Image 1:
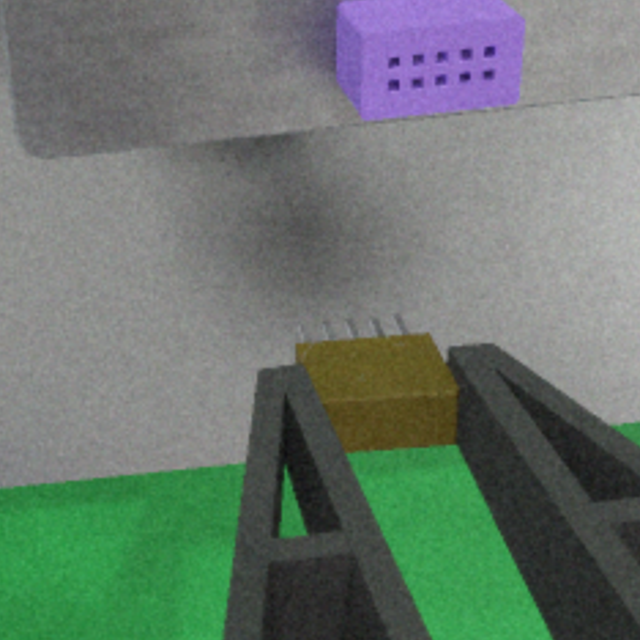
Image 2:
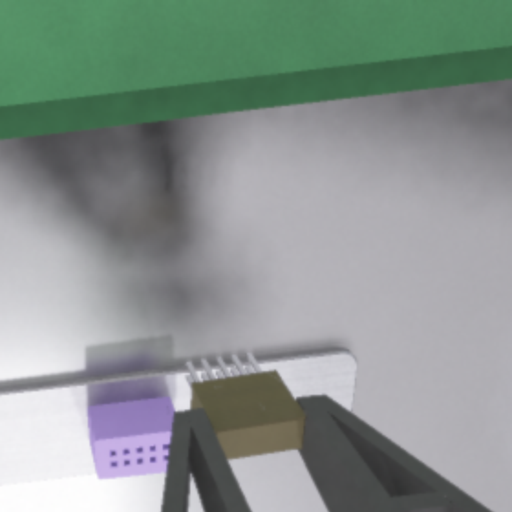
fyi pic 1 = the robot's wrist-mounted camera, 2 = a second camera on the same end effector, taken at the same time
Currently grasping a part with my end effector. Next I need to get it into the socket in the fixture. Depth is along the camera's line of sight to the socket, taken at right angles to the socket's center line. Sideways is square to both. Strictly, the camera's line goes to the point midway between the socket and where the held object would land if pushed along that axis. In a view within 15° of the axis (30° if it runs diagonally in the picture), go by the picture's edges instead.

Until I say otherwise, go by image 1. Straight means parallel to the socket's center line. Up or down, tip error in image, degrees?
Down 3°
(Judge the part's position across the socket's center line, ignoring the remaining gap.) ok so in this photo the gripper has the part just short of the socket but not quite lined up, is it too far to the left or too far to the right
too far to the left
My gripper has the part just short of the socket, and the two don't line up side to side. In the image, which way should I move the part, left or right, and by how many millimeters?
Right, 9.6 mm
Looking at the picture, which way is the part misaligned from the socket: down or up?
Down
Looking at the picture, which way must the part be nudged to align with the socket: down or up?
Up
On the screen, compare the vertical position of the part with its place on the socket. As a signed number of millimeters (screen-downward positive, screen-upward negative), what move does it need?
-25.4 mm
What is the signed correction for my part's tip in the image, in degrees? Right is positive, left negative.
-4°
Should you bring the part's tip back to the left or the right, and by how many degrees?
The left, 4°
